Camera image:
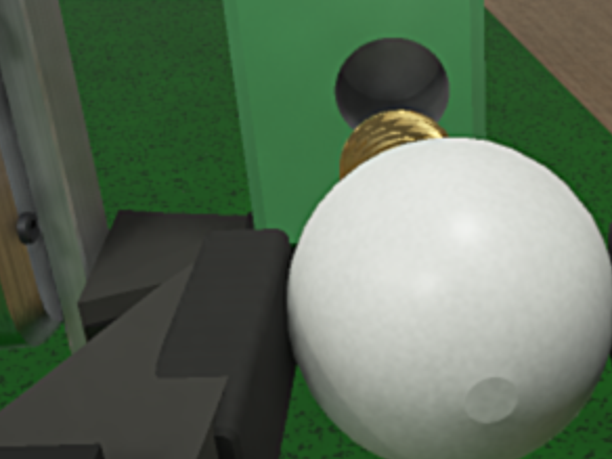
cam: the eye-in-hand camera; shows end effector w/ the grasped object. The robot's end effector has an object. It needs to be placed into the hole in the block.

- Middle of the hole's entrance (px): [392, 91]
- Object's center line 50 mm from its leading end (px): [479, 371]
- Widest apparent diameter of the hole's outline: 115 px
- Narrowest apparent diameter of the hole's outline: 105 px
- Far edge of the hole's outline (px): [396, 143]
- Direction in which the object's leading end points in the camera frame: [-0.19, -0.34, 0.92]
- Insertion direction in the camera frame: [-0.07, -0.42, 0.91]
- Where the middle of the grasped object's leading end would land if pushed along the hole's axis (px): [393, 125]

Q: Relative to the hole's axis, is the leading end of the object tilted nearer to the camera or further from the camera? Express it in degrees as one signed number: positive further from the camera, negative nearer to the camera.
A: 4

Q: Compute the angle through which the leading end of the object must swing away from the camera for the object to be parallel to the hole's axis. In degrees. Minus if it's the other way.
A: -4

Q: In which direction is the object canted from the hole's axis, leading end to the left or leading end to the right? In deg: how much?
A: Left, 7 deg

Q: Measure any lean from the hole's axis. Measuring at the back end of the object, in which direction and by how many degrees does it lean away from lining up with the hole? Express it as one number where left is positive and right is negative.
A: -7°

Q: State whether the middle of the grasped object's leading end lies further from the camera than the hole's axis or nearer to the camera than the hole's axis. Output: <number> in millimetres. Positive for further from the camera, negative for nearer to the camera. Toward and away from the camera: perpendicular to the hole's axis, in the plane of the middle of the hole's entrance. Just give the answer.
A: 5.6

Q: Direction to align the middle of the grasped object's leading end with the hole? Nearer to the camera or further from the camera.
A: Nearer
